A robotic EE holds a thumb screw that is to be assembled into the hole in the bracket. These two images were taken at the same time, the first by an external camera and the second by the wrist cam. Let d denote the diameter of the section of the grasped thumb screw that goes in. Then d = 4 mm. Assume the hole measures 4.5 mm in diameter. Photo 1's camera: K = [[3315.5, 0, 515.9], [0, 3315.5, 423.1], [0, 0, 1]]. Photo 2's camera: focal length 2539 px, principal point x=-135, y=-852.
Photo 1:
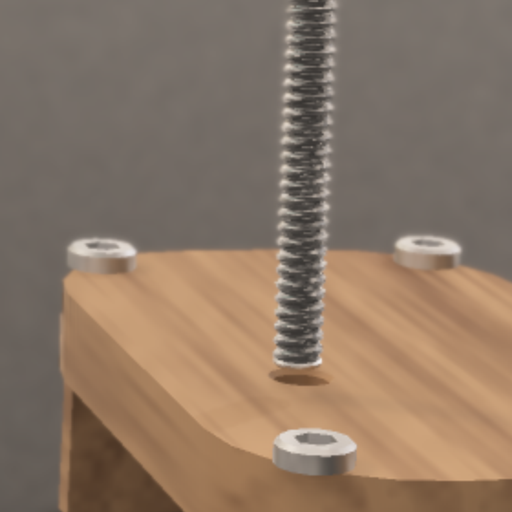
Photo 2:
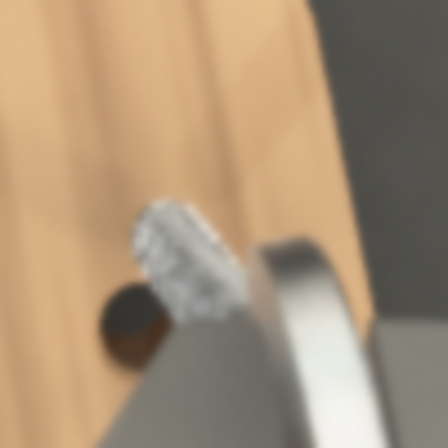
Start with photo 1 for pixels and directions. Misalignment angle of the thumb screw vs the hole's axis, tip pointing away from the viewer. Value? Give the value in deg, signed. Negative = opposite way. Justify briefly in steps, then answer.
Tip at x=297, y=364
20 mm back along its center line: x=307, y=112
If it were straight, that would be at x=313, y=111
The difference has a component of 1.1 px toward the viewer
At about 2.41 px/mm, that's 1.1 / 2.41 = 0.5 mm
Its tail end leans asin(0.5 / 20) = 1° that way, so its tip points away from the viewer
So: 1

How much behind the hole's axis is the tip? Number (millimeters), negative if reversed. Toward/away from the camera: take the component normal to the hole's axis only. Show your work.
Photo 1: tip at x=297, y=364, hole at x=301, y=376
Photo 2: tip at x=167, y=238, hole at x=142, y=329
Let g be the gap along the axis, d the offset away from photo 1's camera, and s the offset to the right in photo 1
s ≈ -0.4 mm
In photo 1 it looks 1.0 mm out along the axis: 0.97 g + 0.26 d = 1.0
In photo 2 it looks -3.3 mm out along the axis: 0.27 g + 0.81 d - 0.53 s = -3.3
Solving: g = 2.4 mm, d = -5.1 mm
So: -5.1
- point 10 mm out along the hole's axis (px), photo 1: x=309, y=254
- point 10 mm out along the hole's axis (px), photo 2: x=167, y=384
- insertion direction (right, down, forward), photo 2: [-0.01, 0.19, 0.98]
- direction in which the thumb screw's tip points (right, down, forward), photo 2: [-0.04, 0.21, 0.98]
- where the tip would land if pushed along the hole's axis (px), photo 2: x=161, y=227
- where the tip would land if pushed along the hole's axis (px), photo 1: x=295, y=393
